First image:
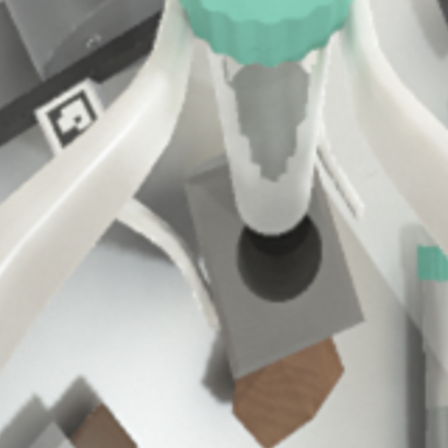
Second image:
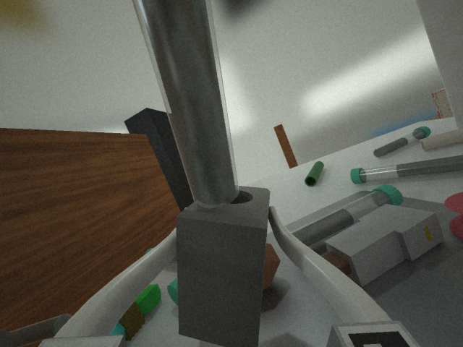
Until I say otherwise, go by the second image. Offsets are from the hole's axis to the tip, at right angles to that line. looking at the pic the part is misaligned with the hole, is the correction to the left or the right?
to the right
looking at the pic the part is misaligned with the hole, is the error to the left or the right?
to the left
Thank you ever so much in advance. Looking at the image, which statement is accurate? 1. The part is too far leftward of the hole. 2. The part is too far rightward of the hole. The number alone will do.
1
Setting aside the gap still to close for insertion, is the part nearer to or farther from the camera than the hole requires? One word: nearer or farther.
nearer
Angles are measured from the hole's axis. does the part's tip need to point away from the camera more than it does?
no
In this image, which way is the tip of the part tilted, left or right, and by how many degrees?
Right, 11 degrees
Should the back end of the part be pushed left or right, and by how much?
Right, 11°
